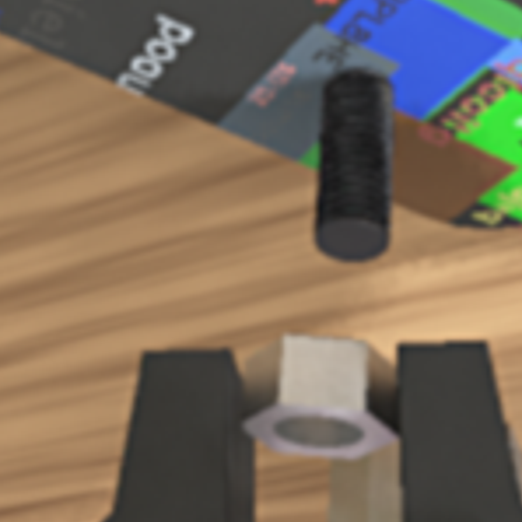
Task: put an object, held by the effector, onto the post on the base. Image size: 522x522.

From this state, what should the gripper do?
Swing the object's rear end 6 degrees towards the camera, pivoting on its leading end. Shift the object 2.1 mm right and 1.3 mm away from the camera. Then guide it straight on.
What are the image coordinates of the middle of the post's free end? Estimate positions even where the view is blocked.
[351, 243]
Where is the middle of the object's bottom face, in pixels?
[323, 363]
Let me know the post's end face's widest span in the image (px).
77 px
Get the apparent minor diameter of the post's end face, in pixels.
43 px
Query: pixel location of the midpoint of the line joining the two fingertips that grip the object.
[320, 384]
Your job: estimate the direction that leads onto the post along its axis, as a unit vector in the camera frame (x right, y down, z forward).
[0.06, -0.84, 0.53]
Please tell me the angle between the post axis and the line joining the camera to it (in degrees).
56 degrees
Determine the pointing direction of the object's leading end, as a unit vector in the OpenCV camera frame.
[0.08, -0.89, 0.44]
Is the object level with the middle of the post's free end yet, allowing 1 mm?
No
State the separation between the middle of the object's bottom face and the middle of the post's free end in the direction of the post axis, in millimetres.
14.6 mm
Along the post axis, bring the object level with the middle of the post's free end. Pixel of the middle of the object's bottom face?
[330, 234]
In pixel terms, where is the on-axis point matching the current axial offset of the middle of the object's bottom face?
[345, 371]
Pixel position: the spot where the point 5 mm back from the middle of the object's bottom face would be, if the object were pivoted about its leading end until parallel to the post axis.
[320, 411]
